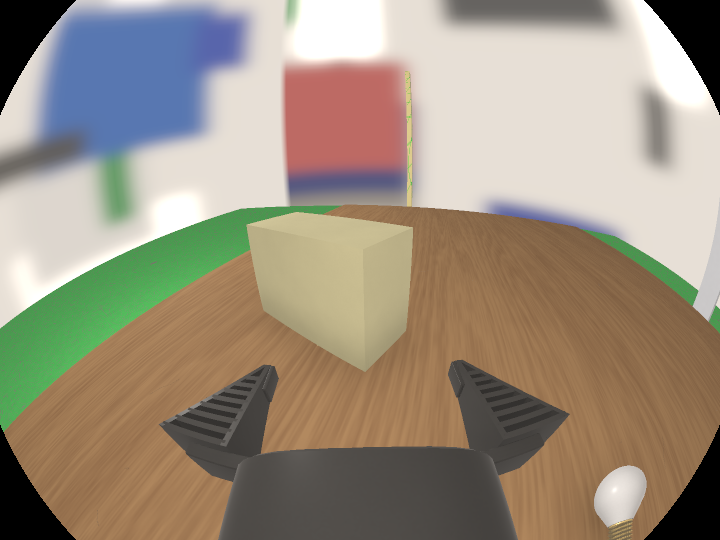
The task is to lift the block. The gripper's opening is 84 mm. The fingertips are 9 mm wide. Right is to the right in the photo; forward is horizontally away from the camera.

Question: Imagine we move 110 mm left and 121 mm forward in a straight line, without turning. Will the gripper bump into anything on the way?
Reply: Yes.
